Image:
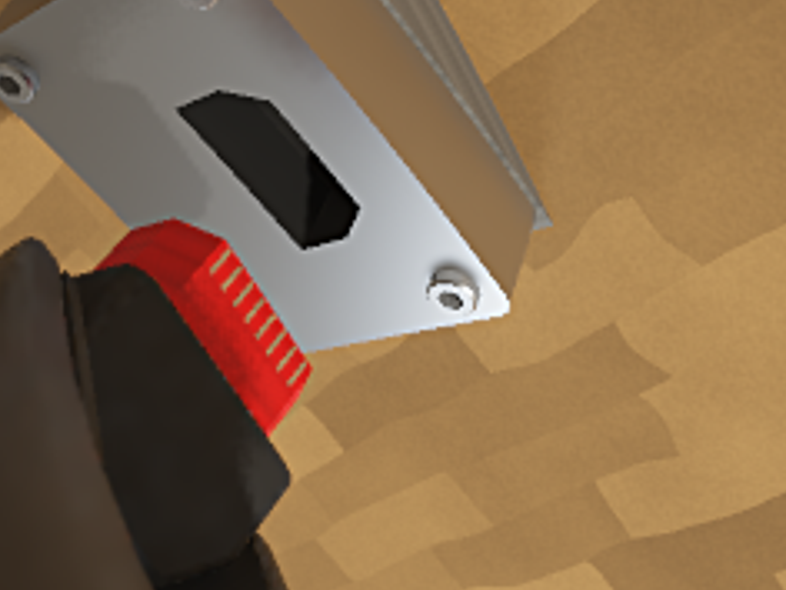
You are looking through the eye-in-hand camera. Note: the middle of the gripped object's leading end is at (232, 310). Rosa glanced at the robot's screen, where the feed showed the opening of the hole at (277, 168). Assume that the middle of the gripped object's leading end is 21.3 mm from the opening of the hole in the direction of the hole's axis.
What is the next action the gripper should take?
Tilt the gripped object's back end 11.2° to the right, pivoting on its leading end. Shift the gripped object 2.4 mm to the left and 1.8 mm further from the camera. Then push it straight in.
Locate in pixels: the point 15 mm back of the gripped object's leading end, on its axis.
(149, 408)
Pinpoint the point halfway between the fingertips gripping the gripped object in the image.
(103, 438)
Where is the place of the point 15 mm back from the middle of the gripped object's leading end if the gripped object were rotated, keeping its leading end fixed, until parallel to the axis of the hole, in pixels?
(174, 426)
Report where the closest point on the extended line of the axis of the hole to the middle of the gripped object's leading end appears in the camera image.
(207, 308)
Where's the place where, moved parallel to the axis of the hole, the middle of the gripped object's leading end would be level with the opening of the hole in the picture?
(301, 169)
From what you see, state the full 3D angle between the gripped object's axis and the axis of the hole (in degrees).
11.3
